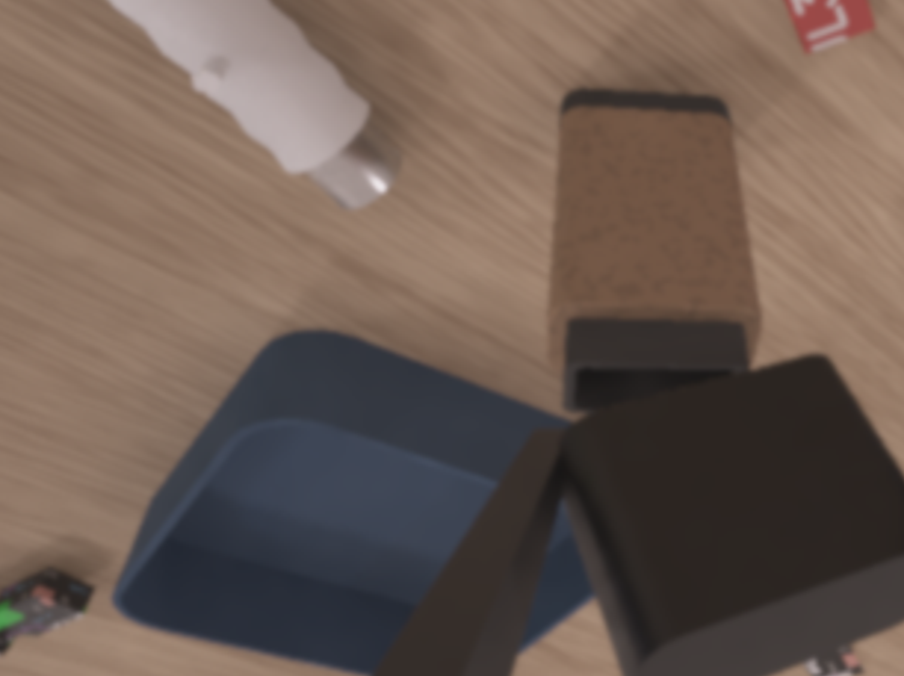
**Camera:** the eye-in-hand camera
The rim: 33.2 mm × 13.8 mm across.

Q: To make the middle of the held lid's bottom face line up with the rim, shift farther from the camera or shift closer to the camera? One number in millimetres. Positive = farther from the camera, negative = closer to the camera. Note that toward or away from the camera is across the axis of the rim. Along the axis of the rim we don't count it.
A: 31.2
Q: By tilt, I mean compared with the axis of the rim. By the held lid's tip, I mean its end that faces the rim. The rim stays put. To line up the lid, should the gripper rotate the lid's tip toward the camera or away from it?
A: Rotate the tip 2° away from the camera.
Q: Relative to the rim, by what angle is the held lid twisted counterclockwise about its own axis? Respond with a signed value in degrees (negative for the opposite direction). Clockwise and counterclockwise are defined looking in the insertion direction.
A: 2
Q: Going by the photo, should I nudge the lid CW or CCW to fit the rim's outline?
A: Nudge it 2° CW.
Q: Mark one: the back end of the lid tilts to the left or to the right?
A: right
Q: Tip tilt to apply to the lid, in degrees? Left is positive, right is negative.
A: -18°
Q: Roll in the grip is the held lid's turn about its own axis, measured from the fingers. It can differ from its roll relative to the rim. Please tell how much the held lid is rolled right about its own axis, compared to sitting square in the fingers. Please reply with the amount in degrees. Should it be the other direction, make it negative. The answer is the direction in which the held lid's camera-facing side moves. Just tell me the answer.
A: 7
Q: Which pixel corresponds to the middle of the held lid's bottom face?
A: (698, 426)
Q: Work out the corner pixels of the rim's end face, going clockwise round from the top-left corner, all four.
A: (563, 363), (753, 366), (741, 414), (561, 412)
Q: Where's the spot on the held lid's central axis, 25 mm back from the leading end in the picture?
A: (779, 592)
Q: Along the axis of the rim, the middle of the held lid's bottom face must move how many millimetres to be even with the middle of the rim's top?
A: 31.3 mm
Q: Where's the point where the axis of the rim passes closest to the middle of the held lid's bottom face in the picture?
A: (663, 550)
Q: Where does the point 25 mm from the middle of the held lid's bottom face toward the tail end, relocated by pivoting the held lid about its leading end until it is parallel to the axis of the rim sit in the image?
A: (714, 605)
